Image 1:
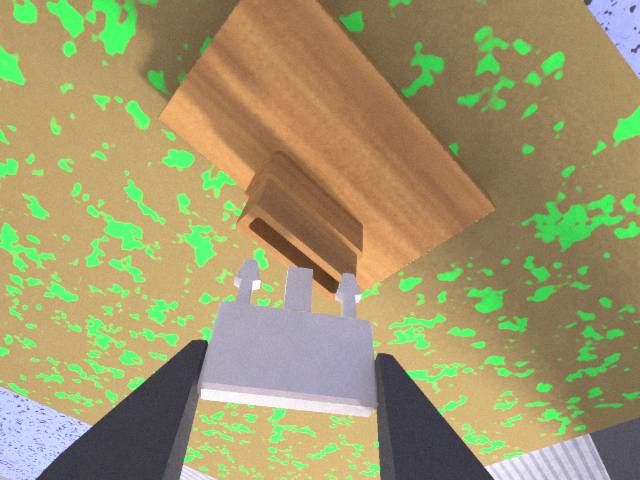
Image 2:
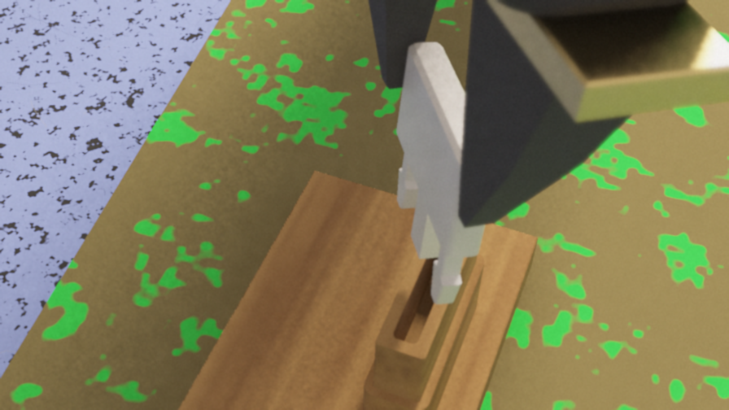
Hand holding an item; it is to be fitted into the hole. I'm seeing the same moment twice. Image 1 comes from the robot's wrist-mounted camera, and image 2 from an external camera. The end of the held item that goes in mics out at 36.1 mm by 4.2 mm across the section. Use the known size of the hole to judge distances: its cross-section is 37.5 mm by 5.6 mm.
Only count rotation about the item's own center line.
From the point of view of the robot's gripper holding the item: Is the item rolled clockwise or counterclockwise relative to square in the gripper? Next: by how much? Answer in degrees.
5 degrees clockwise

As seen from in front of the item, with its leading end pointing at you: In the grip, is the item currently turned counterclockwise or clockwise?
counterclockwise

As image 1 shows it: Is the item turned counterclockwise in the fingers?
no

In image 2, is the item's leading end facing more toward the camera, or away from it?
away
